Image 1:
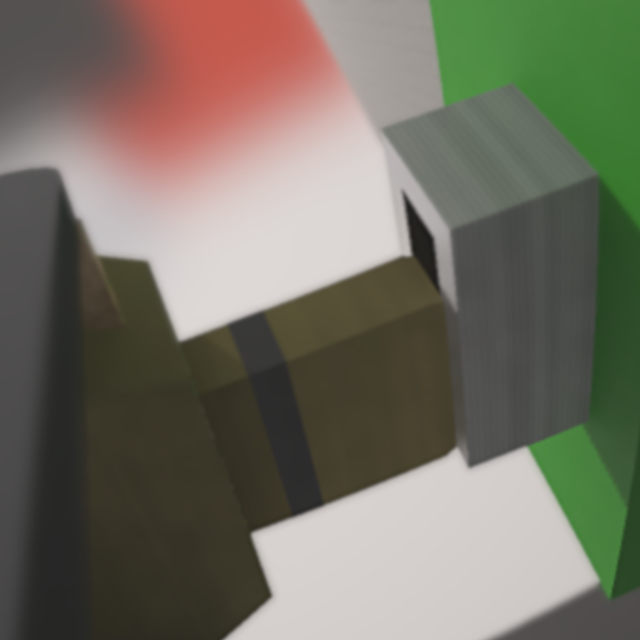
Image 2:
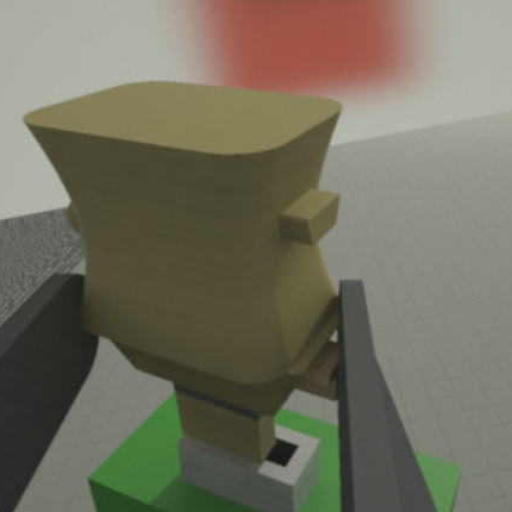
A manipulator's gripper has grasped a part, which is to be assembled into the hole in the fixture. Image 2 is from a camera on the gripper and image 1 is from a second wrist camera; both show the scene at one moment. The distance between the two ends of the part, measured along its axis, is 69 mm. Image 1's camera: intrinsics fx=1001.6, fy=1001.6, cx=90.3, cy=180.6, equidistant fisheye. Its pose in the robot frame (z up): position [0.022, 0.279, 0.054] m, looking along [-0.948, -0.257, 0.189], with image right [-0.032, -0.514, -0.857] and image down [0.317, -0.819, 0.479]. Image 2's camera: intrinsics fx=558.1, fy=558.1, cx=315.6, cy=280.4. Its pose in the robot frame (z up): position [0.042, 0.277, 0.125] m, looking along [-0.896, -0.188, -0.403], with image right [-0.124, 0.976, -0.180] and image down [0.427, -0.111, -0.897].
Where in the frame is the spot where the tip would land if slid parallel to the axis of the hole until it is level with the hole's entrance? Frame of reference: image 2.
[228, 441]
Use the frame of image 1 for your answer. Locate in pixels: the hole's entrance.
[429, 308]
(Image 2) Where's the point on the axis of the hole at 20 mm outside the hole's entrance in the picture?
[245, 365]
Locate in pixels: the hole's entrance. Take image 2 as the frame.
[249, 440]
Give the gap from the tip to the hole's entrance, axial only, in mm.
0.4 mm
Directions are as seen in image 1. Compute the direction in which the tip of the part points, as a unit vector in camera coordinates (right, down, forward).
[0.94, -0.35, -0.04]
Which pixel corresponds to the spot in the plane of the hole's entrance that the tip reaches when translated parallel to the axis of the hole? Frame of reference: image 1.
[441, 356]
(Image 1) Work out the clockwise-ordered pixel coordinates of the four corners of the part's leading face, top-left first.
[414, 256], [444, 301], [456, 447], [432, 403]
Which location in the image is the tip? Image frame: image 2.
[228, 440]
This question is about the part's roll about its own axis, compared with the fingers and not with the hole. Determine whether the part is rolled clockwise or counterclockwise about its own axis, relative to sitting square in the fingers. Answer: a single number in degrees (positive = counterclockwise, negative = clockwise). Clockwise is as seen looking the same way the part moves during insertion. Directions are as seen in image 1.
-24.8
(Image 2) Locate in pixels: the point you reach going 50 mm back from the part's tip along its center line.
[201, 225]
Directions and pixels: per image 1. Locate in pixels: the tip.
[437, 358]
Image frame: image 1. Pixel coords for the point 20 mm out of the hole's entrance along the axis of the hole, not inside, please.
[192, 390]
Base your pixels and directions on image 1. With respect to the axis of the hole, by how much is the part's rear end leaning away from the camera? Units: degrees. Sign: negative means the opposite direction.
-1.2
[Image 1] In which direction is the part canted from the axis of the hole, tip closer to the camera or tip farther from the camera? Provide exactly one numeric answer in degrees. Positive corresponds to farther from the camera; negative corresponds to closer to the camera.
1.2
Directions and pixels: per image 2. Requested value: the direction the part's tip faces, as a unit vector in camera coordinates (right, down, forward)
[0.01, 0.85, 0.52]
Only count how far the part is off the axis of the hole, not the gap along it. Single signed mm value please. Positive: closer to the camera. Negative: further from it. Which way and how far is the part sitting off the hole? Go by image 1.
-1.5
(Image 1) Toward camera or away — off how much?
1.5 mm away from the camera.
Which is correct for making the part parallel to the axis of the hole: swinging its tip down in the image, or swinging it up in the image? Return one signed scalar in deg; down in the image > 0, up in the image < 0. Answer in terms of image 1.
2.3
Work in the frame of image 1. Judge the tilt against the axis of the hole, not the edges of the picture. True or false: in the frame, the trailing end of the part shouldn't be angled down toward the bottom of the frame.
True
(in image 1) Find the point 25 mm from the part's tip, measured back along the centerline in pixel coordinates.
[148, 469]
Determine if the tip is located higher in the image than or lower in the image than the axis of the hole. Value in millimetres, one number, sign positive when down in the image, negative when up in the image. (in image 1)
4.0
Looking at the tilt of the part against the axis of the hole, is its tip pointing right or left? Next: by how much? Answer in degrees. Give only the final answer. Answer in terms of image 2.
Right, 1.9°
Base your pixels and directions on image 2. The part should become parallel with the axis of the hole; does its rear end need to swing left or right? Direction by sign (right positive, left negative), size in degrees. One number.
1.9
